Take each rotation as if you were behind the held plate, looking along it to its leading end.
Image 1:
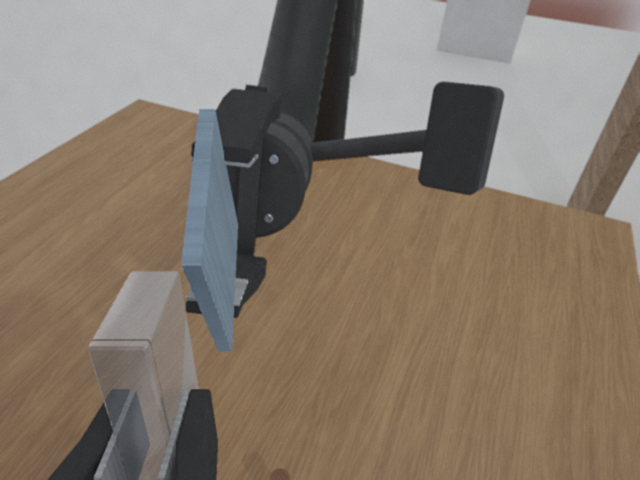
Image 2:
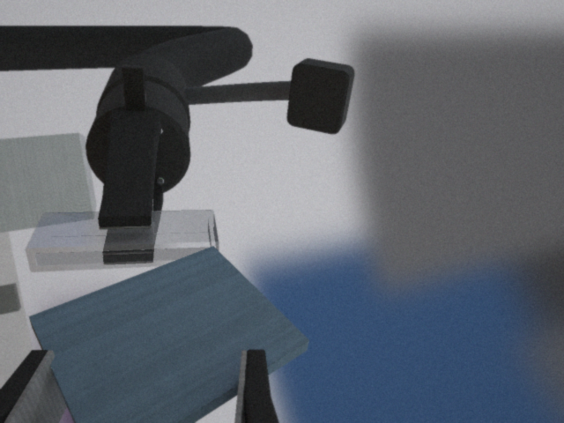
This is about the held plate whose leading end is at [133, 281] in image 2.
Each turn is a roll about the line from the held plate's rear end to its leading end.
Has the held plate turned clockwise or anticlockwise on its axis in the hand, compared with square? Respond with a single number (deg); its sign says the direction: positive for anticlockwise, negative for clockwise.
-9
